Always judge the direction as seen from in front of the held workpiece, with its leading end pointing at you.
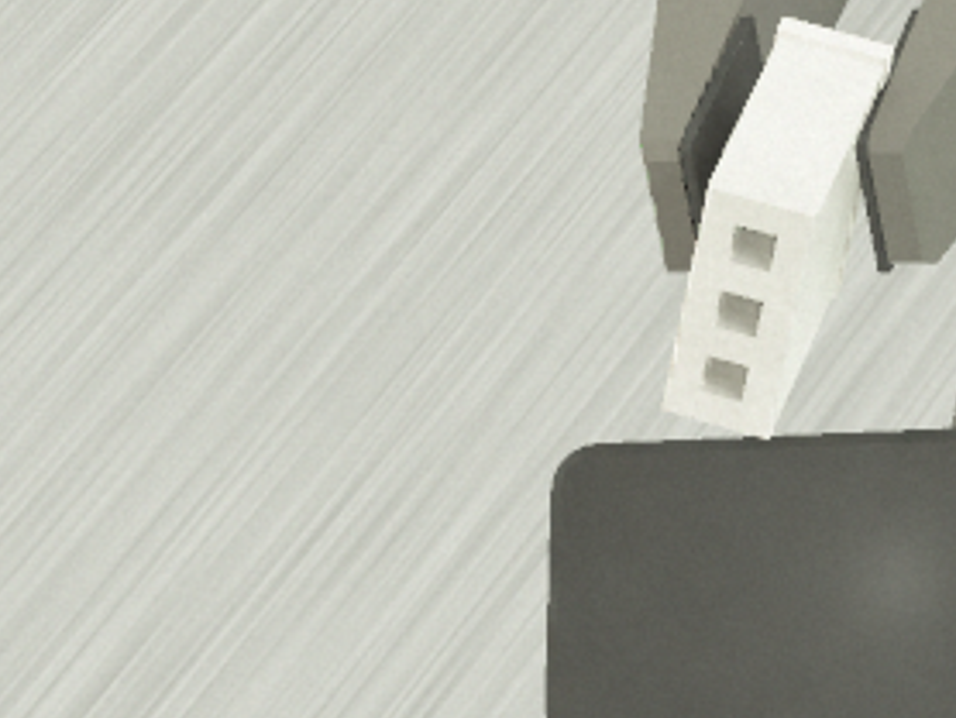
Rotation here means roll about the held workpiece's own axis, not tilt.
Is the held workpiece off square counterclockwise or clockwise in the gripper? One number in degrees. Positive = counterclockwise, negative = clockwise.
-20
